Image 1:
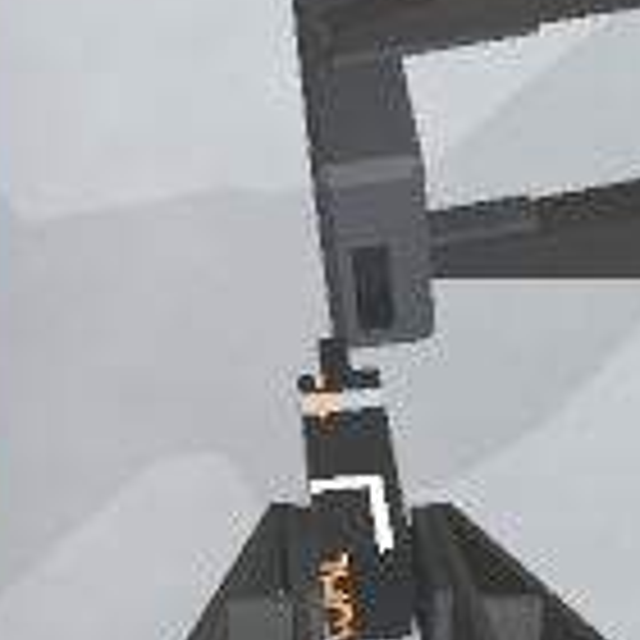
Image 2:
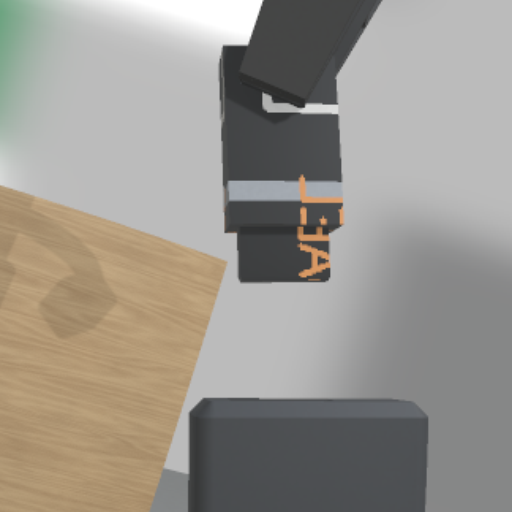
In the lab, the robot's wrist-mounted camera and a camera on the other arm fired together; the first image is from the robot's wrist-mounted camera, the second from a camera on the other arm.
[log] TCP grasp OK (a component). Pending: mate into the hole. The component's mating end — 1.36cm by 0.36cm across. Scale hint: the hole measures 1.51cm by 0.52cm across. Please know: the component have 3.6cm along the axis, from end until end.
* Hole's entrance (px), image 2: (280, 399)
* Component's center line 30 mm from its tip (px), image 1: (362, 558)
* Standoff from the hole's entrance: 17 mm

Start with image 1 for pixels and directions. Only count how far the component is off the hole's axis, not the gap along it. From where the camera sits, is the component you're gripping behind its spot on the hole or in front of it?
In front

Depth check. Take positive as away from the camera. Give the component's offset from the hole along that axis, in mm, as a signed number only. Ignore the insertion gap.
-2

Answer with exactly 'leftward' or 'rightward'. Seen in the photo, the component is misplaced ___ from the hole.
leftward

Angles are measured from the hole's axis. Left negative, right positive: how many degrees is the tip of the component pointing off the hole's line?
-2°

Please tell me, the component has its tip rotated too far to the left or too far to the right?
Too far to the left.

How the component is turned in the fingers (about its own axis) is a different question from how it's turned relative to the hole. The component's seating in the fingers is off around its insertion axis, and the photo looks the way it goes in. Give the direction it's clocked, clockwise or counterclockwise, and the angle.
counterclockwise, 6°
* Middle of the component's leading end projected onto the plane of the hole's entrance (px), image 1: (324, 285)
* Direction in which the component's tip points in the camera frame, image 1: [-0.06, -0.70, 0.71]
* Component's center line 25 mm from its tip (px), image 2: (278, 120)
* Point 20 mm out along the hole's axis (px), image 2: (280, 259)
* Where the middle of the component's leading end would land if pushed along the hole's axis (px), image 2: (284, 397)
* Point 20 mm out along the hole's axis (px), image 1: (388, 391)
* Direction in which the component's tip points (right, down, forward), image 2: [0.02, 1.00, 0.10]

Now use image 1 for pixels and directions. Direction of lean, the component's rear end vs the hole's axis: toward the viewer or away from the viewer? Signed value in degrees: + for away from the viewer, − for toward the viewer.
1
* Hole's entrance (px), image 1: (373, 289)
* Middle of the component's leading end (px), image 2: (283, 281)
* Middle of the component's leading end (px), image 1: (333, 373)
